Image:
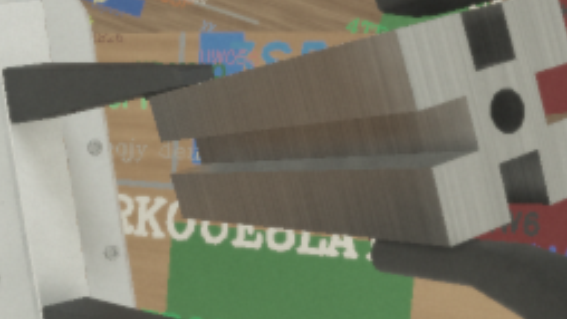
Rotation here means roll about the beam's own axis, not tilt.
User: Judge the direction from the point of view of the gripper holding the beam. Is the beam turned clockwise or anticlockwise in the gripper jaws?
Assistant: anticlockwise

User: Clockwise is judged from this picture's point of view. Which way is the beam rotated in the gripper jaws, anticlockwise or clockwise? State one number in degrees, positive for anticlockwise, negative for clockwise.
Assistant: +18.1

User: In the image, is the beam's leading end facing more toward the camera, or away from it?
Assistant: away

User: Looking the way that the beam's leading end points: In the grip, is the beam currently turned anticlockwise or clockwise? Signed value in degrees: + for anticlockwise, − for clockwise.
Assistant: +18.1
